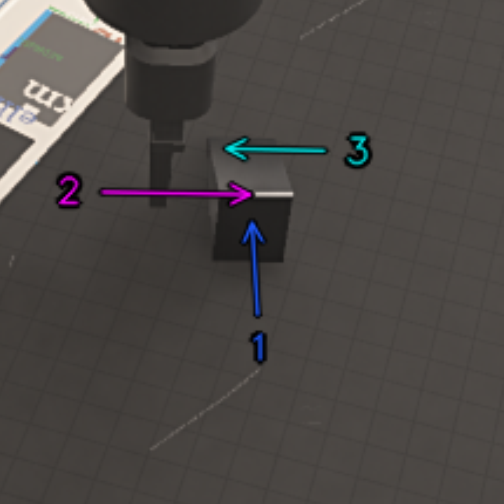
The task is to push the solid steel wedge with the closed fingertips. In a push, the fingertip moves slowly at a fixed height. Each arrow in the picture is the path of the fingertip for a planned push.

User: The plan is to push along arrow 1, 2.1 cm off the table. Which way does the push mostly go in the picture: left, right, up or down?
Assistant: up

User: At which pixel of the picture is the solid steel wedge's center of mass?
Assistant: [247, 195]

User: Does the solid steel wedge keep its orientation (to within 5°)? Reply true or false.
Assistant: true
